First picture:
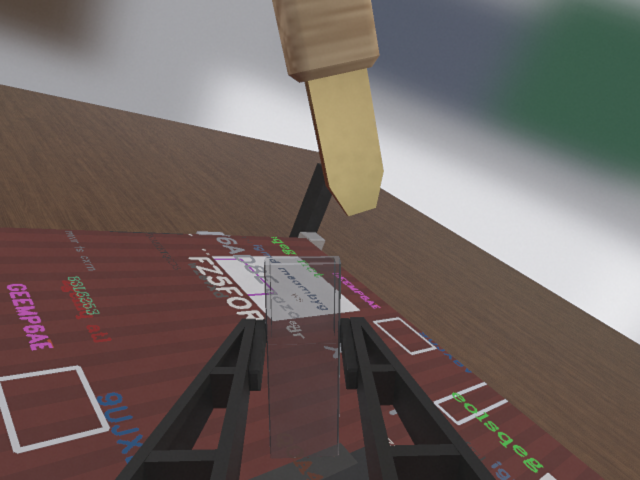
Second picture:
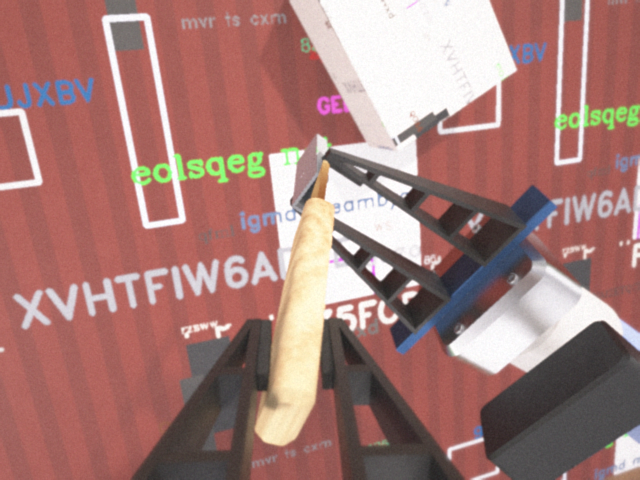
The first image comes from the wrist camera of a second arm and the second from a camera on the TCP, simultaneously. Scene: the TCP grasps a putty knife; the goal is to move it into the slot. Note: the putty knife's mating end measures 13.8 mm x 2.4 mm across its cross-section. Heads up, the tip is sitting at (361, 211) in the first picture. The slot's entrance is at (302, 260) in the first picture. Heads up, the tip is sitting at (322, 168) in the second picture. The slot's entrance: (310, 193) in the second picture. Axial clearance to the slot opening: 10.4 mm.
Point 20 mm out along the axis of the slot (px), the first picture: (301, 173)
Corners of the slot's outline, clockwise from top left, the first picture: (270, 258), (334, 257), (335, 262), (269, 263)
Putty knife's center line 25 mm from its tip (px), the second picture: (315, 210)
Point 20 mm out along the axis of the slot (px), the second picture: (309, 216)
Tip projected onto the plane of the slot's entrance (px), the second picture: (321, 159)
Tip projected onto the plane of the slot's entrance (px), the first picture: (360, 253)

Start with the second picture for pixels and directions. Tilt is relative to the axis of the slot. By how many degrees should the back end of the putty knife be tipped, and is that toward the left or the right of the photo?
5°, toward the right.

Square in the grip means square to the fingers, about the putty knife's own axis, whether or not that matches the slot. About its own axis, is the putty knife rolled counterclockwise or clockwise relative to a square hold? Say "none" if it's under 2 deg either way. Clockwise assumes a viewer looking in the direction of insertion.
Clockwise

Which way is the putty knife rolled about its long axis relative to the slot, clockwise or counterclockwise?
Counterclockwise

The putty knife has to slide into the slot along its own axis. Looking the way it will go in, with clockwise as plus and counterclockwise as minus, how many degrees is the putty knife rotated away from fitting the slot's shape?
-18°

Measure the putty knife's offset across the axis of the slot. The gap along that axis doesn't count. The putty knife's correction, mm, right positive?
-4 mm

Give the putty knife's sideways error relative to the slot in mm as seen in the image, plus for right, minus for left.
+4 mm

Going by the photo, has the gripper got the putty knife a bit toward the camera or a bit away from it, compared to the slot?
A bit toward the camera, 14 mm.

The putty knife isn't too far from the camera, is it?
No, it isn't.

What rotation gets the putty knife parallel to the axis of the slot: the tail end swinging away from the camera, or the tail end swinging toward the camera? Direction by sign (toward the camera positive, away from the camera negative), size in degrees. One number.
+11

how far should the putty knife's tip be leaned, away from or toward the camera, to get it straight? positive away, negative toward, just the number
+11°
